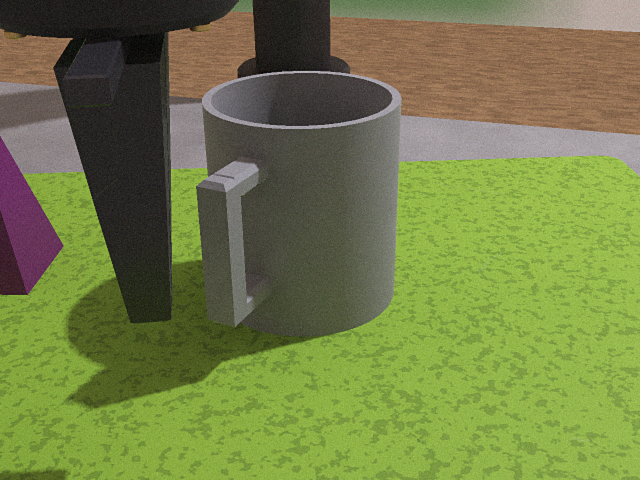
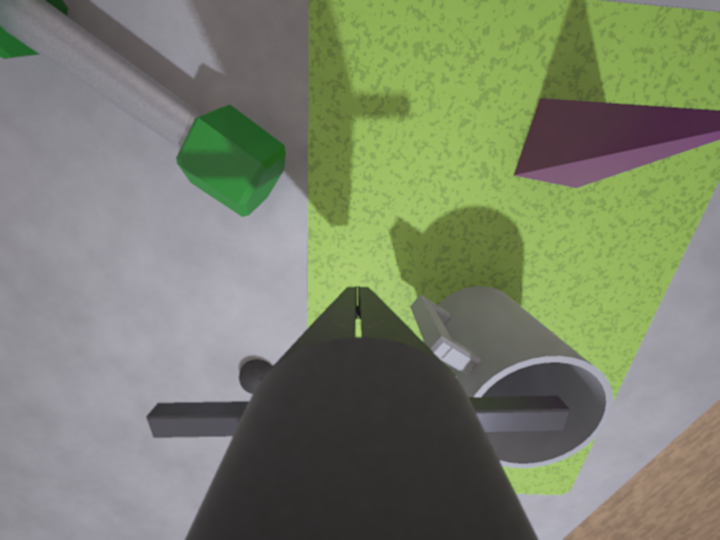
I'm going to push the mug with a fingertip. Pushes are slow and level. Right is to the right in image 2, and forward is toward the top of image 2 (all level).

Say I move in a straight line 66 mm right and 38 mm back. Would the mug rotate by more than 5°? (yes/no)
no

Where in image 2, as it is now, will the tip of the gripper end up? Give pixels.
(460, 348)

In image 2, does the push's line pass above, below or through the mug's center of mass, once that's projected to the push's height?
Through it
